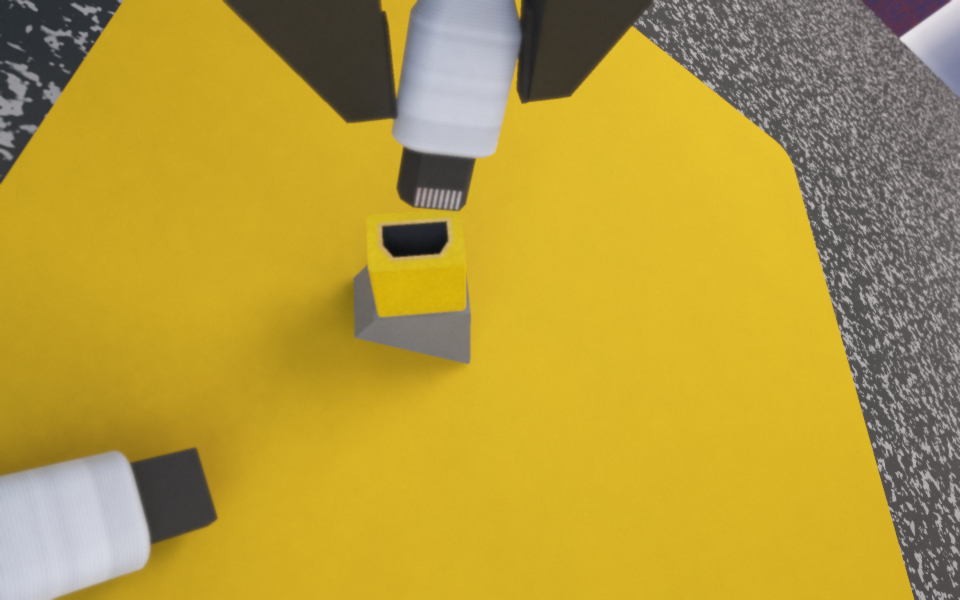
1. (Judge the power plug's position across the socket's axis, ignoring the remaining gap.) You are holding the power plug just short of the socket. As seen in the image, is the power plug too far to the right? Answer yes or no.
Yes
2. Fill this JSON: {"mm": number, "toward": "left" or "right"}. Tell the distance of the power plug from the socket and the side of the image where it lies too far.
{"mm": 3.8, "toward": "right"}
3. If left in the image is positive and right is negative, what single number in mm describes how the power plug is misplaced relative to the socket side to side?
-3.8 mm
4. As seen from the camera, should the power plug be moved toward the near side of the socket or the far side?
far
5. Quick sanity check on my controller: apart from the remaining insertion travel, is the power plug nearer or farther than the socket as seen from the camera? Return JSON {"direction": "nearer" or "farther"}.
{"direction": "nearer"}
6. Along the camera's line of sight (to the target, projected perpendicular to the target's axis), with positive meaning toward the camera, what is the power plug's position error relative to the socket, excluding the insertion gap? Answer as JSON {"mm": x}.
{"mm": 1.5}
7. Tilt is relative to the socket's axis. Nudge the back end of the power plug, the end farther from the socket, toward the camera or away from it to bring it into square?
Toward the camera
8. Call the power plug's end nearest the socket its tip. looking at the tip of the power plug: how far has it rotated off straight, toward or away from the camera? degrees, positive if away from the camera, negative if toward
-26°
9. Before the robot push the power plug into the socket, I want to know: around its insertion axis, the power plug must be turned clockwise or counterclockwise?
Clockwise
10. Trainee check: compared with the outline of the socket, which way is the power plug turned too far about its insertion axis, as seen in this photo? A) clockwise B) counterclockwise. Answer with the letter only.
B
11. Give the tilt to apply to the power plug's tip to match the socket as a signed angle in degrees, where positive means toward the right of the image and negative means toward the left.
+14°
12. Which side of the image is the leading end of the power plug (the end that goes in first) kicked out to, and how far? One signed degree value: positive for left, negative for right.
14°
